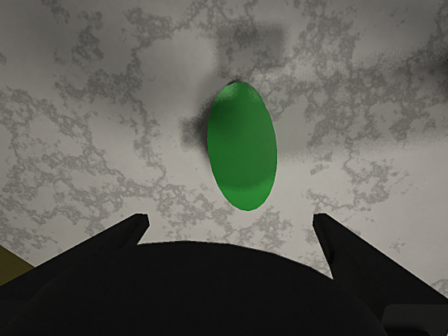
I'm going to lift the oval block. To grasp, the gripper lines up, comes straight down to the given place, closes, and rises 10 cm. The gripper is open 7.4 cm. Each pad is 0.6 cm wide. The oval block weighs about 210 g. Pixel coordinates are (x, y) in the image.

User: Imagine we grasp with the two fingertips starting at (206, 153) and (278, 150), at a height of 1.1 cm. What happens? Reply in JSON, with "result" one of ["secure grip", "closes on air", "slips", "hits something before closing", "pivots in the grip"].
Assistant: {"result": "secure grip"}
